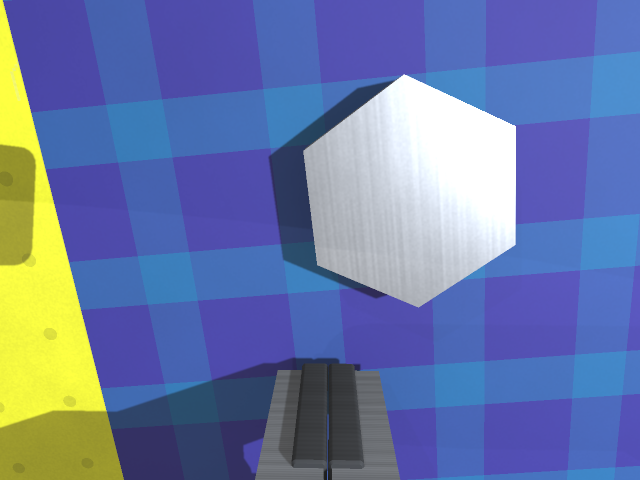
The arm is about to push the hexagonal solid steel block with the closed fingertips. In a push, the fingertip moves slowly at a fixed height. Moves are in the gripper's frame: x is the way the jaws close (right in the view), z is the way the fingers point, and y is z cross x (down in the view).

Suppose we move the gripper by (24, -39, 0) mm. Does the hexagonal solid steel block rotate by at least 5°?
Yes.
